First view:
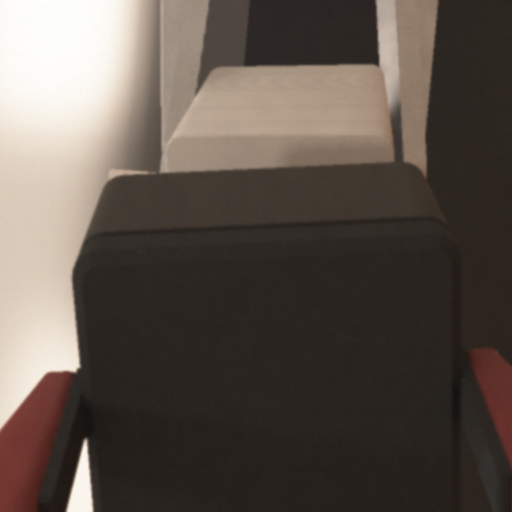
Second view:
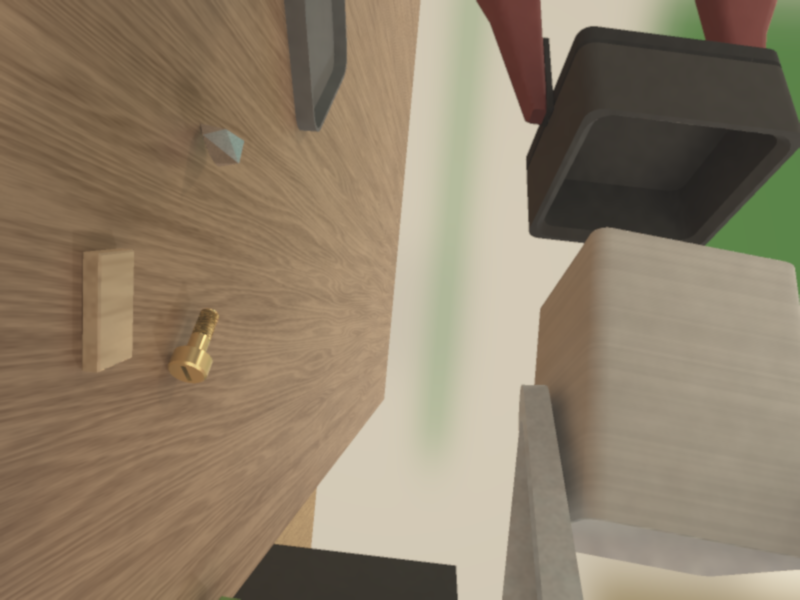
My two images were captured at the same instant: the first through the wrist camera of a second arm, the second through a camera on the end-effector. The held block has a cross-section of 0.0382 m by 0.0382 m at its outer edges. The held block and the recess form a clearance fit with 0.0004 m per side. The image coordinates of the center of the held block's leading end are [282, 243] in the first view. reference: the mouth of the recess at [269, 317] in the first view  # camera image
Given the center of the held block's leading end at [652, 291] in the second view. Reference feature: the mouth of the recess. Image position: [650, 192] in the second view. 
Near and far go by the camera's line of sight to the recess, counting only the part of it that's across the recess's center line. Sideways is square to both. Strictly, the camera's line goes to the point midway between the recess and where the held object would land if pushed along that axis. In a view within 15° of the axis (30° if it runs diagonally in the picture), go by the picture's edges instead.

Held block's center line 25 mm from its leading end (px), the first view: [290, 192]
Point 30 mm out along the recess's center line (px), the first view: [265, 230]
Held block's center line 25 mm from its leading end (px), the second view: [653, 405]
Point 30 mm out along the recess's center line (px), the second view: [668, 308]
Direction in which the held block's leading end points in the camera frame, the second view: [0.17, -0.88, 0.45]
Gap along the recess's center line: 26.0 mm
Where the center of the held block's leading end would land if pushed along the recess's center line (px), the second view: [637, 192]
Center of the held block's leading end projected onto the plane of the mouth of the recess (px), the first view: [288, 320]

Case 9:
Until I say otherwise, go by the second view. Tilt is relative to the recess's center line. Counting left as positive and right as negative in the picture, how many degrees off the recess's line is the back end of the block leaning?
6°

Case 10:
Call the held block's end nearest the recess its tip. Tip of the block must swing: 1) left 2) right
1

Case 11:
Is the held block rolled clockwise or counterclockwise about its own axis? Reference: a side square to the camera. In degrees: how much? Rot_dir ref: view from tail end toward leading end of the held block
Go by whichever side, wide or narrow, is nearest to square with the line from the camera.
Clockwise, 25 degrees

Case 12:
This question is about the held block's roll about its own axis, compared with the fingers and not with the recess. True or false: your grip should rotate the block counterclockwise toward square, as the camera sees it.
True

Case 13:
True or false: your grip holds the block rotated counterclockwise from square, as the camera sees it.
False

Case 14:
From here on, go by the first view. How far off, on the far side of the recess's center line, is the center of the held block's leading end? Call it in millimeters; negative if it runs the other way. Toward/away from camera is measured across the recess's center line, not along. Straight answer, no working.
0.7
